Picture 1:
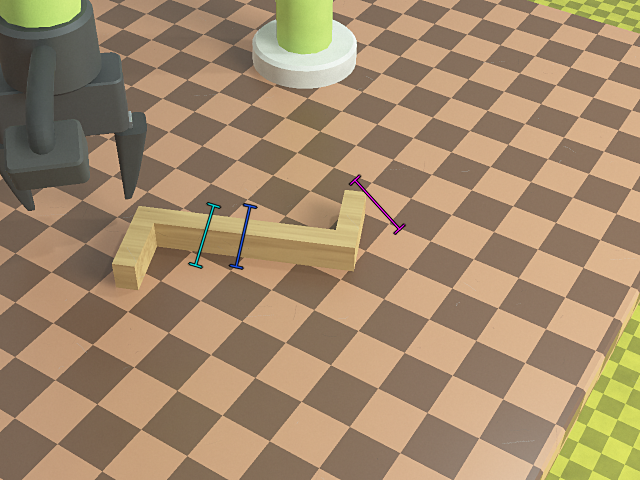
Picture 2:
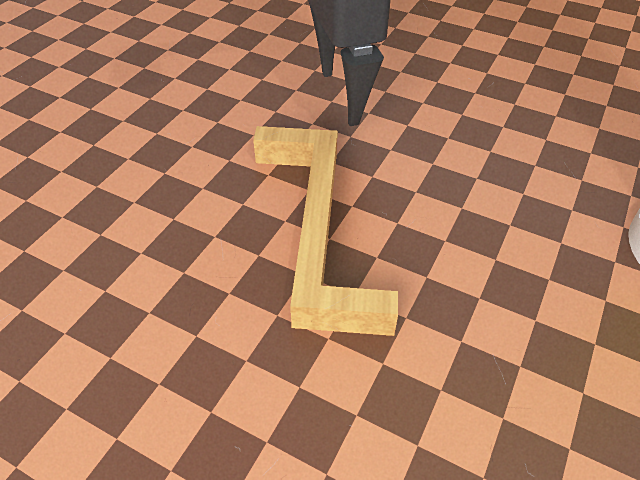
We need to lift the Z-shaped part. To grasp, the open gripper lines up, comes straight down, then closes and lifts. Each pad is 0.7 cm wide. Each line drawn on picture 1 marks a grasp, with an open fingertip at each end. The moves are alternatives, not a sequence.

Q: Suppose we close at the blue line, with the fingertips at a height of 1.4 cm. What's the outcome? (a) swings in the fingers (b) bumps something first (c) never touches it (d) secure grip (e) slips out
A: d

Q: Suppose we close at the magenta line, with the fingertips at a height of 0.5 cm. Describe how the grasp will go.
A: The fingers miss it, and close on air.
